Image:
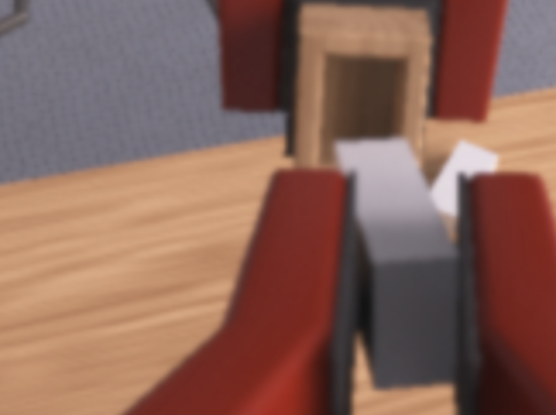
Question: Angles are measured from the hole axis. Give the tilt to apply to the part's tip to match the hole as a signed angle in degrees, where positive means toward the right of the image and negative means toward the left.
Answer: +7°
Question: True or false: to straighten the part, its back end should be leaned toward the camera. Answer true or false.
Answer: false
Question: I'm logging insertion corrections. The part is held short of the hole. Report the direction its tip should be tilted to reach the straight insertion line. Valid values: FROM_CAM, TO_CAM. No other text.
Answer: TO_CAM
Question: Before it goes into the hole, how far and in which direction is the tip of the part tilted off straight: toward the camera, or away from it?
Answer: 4° away from the camera
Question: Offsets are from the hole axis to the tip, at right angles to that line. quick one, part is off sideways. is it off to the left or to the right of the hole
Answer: to the right
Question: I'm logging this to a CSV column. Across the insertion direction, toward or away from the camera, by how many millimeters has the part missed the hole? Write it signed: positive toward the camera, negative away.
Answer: -4.2
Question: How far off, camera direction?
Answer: 4.2 mm too far from the camera.
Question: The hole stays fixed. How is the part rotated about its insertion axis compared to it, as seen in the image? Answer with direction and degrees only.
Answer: counterclockwise 3 degrees
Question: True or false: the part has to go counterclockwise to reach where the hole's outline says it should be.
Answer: False.
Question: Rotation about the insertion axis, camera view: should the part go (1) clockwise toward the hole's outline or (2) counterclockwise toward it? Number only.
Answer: 1
